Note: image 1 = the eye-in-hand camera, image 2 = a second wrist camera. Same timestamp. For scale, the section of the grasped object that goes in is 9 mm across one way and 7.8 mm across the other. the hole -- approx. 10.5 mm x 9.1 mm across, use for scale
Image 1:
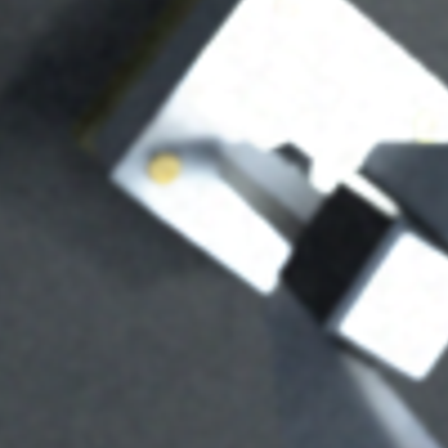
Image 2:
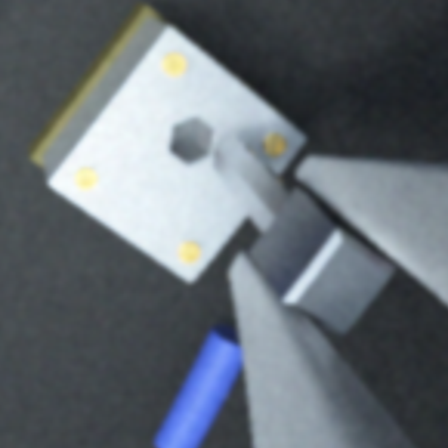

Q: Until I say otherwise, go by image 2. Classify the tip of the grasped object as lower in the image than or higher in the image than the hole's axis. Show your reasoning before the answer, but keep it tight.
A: Tip at [231, 156], hole at [192, 141]
Gap along the axis ≈ 3.8 mm
Pushed straight in, it lands at [225, 152]
Its miss has a component of 11.2 px down in the image
Scale that way ≈ 4.62 px/mm
Offset = 11.2 / 4.62 = 2.4 mm
Answer: lower
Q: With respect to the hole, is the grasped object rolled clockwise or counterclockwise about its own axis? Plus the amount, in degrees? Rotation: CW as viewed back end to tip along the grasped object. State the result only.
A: 4° counterclockwise
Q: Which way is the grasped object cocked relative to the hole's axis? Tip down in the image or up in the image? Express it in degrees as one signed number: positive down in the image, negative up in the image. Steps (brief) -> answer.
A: Tip at [231, 156]
50 mm back along its center line: [320, 261]
If it were straight, that would be at [330, 247]
The difference has a component of 13.1 px down in the image
At about 6.29 px/mm, that's 13.1 / 6.29 = 2.1 mm
Its back end leans asin(2.1 / 50) = 2° that way, so its tip points up in the image
Answer: -2
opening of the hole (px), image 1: [283, 173]
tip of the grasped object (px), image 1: [243, 165]
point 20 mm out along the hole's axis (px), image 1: [326, 215]
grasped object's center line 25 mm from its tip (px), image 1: [300, 211]
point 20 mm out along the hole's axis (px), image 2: [220, 168]
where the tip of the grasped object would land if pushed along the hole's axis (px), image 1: [236, 158]
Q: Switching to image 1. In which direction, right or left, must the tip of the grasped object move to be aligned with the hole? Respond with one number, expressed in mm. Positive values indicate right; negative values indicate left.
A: 7.5
